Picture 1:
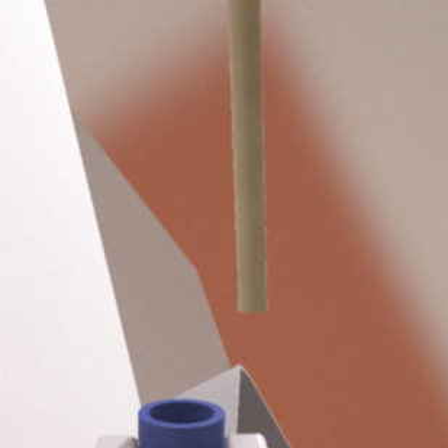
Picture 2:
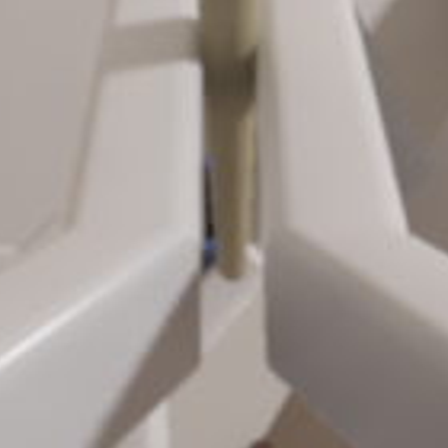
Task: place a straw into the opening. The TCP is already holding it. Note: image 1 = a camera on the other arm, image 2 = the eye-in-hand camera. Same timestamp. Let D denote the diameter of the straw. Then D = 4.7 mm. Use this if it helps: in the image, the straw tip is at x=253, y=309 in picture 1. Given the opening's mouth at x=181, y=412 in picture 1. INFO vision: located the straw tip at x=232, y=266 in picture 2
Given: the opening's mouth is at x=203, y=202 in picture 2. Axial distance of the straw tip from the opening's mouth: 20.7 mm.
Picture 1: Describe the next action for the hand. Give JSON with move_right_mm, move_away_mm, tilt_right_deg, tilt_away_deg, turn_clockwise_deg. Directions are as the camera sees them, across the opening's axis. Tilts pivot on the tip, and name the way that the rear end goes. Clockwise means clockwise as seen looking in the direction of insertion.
{"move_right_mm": -12.2, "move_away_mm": 6.4, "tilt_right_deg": 4, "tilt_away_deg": 3, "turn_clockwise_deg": 0}
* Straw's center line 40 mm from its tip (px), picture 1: x=245, y=42
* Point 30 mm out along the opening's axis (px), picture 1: x=182, y=248
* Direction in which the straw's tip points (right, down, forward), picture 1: [0.07, 0.94, 0.34]
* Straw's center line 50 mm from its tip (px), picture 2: x=231, y=200
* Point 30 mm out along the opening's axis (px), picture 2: x=216, y=166
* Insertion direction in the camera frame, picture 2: [-0.03, 0.41, 0.91]
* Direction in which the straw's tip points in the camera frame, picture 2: [0.06, 0.42, 0.90]
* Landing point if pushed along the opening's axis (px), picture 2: x=221, y=283
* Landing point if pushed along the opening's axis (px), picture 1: x=248, y=426

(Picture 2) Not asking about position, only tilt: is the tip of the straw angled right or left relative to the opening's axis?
Right
